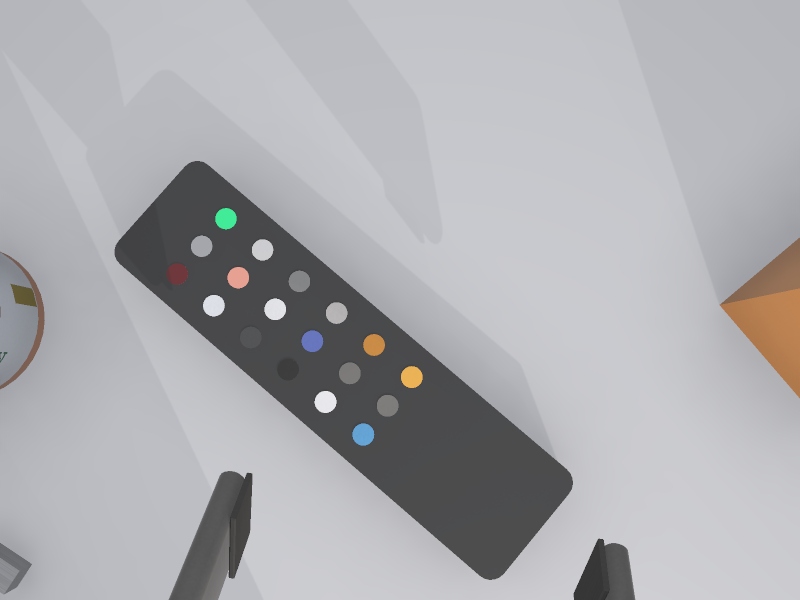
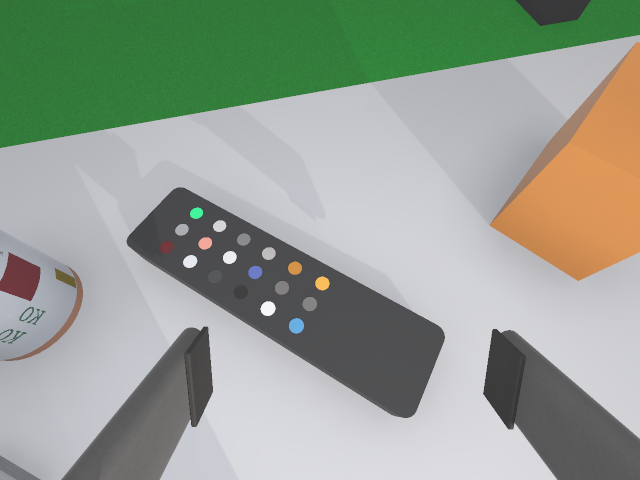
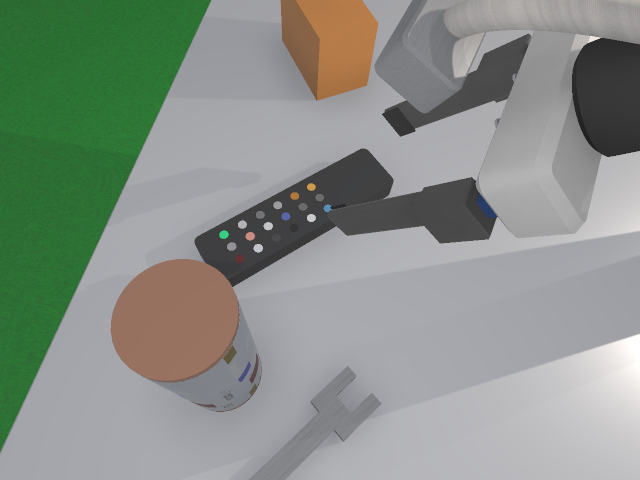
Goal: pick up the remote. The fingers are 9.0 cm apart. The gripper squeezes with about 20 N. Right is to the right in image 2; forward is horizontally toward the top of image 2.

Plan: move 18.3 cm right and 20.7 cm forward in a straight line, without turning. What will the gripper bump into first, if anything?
The block
